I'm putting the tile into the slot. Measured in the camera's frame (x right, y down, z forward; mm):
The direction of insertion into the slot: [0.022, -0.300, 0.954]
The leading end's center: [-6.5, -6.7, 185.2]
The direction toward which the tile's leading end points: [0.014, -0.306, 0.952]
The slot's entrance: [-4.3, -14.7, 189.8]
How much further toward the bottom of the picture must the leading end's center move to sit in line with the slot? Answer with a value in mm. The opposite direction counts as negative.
-6.2
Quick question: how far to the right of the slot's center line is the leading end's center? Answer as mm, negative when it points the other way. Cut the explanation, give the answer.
-2.1
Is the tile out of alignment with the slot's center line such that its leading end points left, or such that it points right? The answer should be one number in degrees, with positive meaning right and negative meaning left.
0
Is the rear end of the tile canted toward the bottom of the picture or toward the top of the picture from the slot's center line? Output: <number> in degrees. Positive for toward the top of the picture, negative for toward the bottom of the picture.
0
